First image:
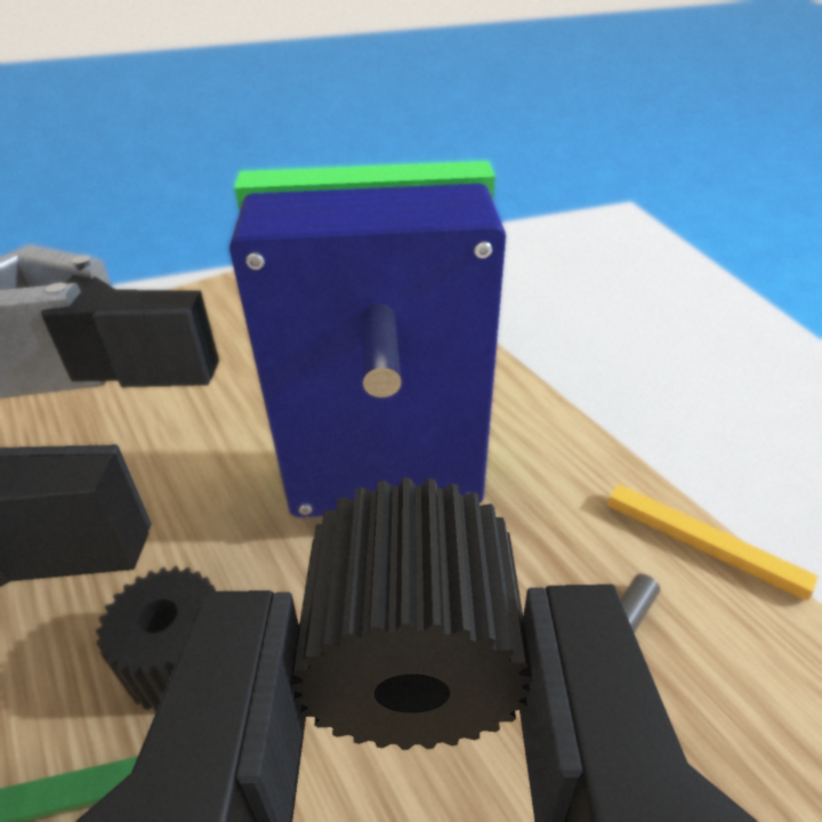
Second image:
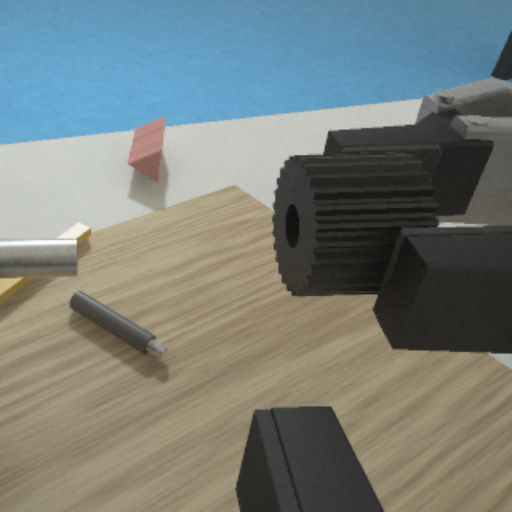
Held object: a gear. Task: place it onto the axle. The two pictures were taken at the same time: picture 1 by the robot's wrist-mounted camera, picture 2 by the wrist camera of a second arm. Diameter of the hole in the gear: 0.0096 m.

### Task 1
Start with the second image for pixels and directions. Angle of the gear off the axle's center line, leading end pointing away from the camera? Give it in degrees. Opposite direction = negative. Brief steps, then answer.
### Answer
Leading end at [292, 226]
20 mm back along its center line: [384, 223]
If it were straight, that would be at [380, 224]
The difference has a component of 4.9 px closer to the camera
At about 2.62 px/mm, that's 4.9 / 2.62 = 1.9 mm
Its back end leans asin(1.9 / 20) = 5° that way, so its leading end points farther from the camera
Answer: 5

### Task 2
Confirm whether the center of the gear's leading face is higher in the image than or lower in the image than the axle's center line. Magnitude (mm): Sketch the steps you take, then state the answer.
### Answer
Leading end at [292, 226], axle at [76, 257]
Gap along the axis ≈ 46.9 mm
Pushed straight on, it lands at [76, 229]
Its miss has a component of 27.7 px up in the image
Scale that way ≈ 4.74 px/mm
Offset = 27.7 / 4.74 = 5.8 mm
Answer: 5.8 mm higher

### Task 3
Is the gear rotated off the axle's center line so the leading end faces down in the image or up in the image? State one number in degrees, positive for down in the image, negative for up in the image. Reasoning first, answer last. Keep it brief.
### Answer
Leading end at [292, 226]
20 mm back along its center line: [384, 223]
If it were straight, that would be at [380, 224]
The difference has a component of 1.0 px up in the image
At about 4.58 px/mm, that's 1.0 / 4.58 = 0.2 mm
Its back end leans asin(0.2 / 20) = 1° that way, so its leading end points down in the image
Answer: 1

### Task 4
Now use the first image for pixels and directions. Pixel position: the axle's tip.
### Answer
[382, 382]

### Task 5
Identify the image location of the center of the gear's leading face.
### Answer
[411, 549]

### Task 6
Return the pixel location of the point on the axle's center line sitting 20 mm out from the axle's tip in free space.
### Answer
[386, 449]

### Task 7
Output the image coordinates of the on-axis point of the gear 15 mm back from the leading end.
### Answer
[412, 636]

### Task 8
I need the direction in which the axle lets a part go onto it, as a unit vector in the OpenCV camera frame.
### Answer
[-0.08, -0.66, 0.75]

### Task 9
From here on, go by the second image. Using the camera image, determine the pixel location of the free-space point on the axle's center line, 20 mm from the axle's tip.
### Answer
[169, 255]

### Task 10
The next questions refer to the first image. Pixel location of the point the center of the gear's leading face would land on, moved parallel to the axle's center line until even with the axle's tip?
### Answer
[395, 363]

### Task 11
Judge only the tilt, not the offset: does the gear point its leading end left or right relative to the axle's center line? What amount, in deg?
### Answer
4° right

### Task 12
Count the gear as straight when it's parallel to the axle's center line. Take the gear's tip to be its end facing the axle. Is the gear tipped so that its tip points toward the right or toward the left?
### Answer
Its tip points toward the right.
